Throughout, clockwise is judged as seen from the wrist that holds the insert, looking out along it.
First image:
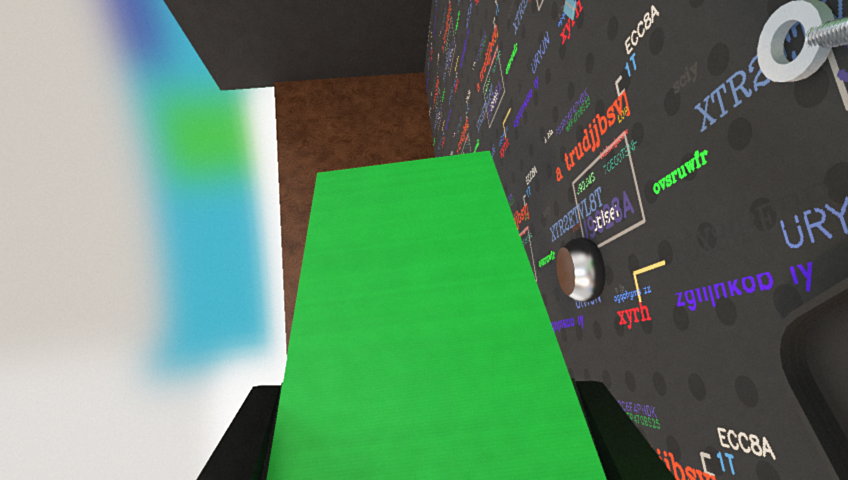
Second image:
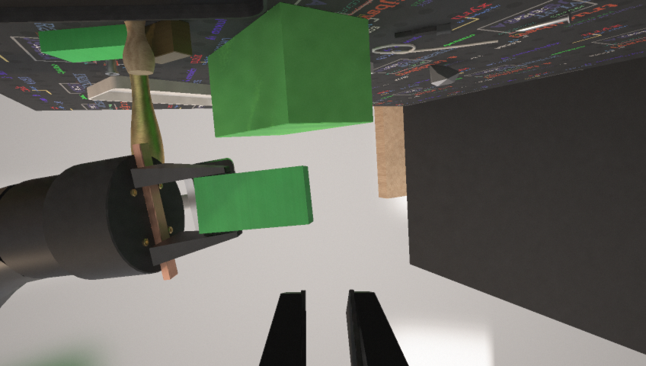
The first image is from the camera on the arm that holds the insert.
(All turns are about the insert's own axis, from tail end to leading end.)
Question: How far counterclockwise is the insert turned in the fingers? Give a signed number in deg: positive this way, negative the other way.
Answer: +8
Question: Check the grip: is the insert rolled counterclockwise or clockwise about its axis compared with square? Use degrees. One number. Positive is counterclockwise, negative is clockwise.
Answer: +8
